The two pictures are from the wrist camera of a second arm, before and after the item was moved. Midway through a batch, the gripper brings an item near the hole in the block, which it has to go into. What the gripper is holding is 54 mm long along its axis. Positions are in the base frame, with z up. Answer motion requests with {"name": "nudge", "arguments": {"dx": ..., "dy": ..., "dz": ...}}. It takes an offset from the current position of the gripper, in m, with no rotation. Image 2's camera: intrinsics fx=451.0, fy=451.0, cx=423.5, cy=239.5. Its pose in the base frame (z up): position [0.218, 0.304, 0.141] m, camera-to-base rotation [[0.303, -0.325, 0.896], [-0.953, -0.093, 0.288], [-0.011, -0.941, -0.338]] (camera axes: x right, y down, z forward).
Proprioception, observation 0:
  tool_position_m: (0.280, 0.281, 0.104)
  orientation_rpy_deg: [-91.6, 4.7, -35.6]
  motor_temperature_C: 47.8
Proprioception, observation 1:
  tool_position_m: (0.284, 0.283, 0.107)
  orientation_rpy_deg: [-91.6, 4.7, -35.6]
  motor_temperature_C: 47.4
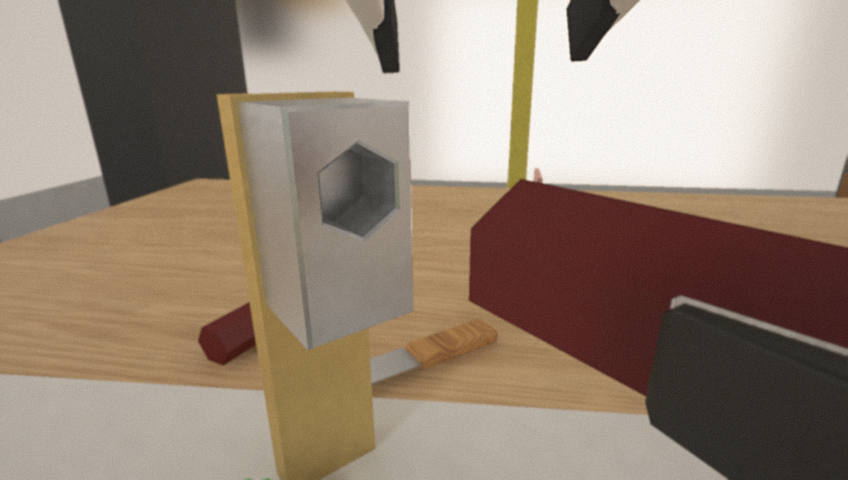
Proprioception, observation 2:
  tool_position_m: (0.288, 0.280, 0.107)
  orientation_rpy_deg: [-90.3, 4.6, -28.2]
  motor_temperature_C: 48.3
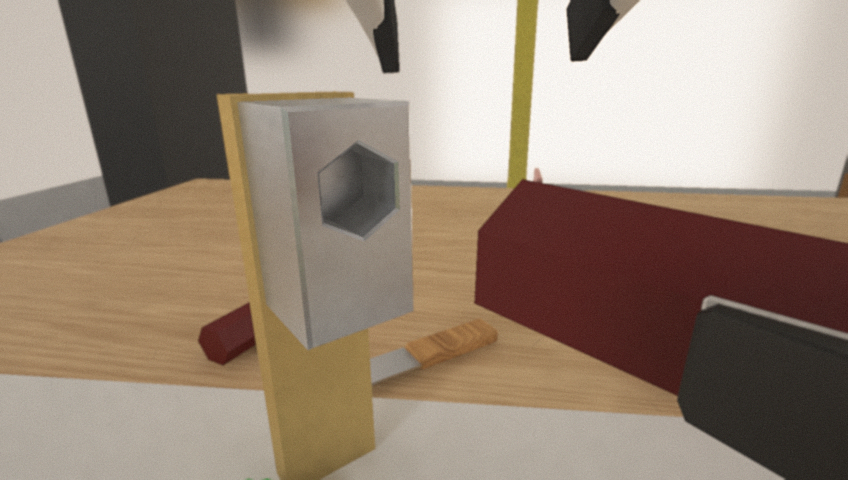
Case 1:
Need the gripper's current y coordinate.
0.280 m
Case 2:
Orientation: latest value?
[-90.3, 4.6, -28.2]
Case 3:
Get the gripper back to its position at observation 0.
{"name": "nudge", "arguments": {"dx": -0.008, "dy": 0.001, "dz": -0.003}}
